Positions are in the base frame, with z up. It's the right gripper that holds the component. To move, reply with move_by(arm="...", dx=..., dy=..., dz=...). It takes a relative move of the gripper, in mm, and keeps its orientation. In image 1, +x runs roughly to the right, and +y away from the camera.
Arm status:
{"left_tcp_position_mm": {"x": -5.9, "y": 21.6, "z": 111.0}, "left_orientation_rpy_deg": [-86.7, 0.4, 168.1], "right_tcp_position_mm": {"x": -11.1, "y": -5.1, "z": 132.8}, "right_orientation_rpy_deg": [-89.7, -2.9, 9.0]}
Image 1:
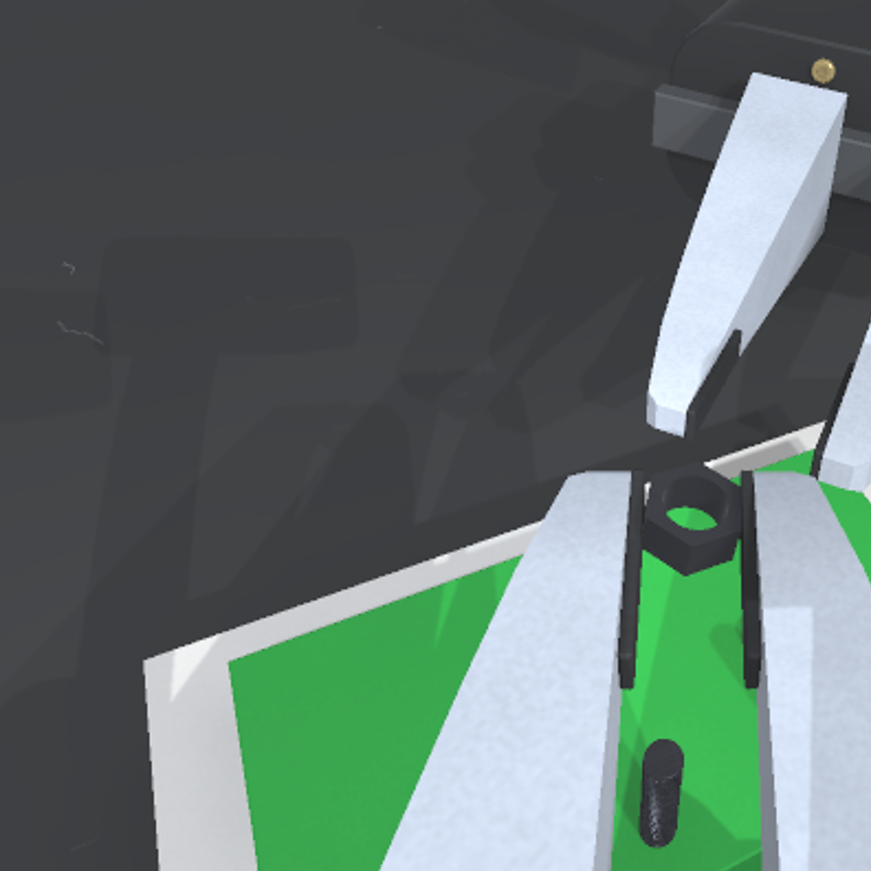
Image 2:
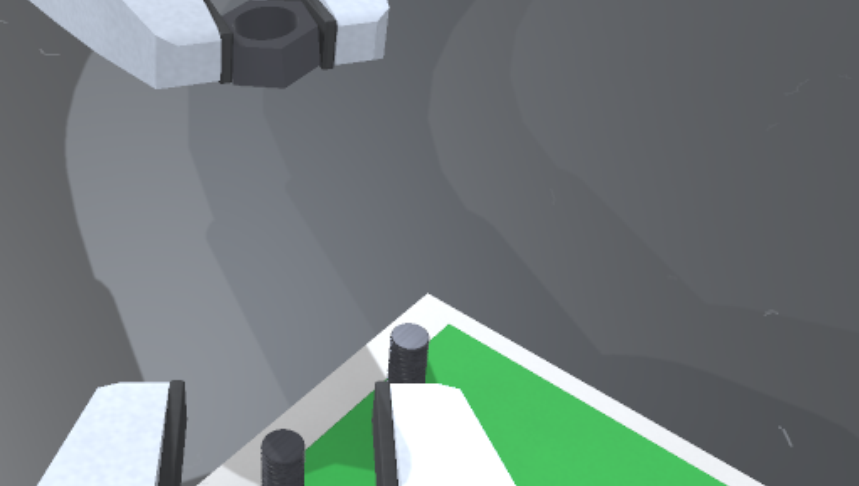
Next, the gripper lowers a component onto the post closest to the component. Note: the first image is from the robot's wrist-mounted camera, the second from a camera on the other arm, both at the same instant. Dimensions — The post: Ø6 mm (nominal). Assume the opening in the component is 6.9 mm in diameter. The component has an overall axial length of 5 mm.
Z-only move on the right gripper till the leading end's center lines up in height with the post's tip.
move_by(arm="right", dx=0.0, dy=0.0, dz=-56.4)
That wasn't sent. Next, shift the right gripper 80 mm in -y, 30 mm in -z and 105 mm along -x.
move_by(arm="right", dx=-105.0, dy=-80.0, dz=-30.0)
